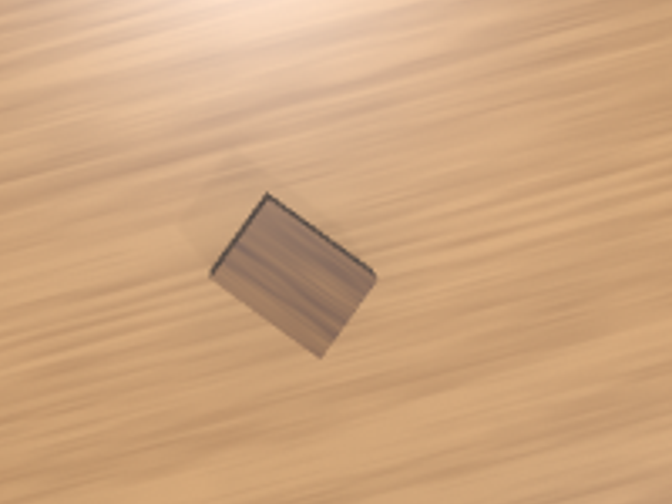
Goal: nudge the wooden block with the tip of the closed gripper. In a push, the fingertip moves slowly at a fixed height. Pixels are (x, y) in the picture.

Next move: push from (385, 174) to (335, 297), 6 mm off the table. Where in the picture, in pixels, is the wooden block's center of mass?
(292, 274)

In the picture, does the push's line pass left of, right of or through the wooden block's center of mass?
Right of it

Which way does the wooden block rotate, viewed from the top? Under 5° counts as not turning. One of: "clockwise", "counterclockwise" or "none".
clockwise
